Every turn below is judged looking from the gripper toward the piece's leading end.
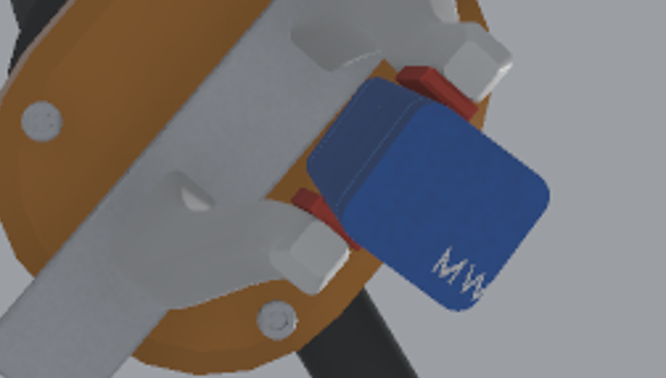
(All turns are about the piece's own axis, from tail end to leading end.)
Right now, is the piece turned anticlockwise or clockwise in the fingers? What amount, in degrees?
4.1° clockwise
